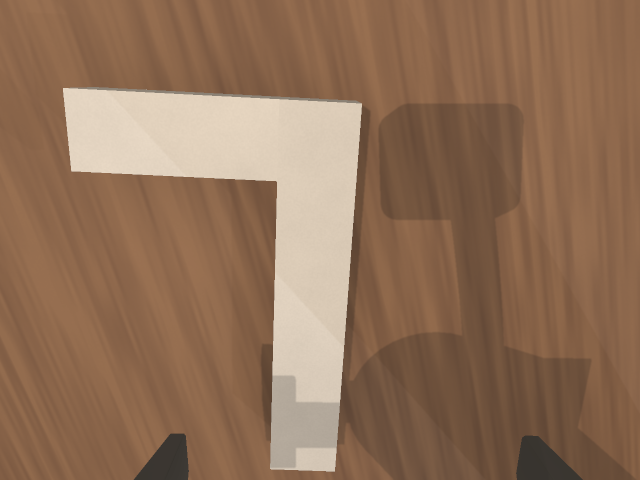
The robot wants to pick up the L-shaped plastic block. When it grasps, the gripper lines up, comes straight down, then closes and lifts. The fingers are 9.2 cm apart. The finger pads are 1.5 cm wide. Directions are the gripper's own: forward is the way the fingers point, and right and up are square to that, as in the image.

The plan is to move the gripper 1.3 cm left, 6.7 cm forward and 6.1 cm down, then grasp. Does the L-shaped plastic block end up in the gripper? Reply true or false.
true

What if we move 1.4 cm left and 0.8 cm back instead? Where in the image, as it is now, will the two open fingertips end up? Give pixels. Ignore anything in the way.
(126, 475) and (478, 477)

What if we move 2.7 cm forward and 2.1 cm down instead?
(211, 449) and (480, 450)

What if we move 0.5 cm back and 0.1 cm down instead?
(183, 470) and (525, 472)

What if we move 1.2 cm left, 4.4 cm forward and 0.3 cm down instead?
(183, 373) and (437, 375)

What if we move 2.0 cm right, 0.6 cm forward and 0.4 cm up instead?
(262, 427) and (583, 430)
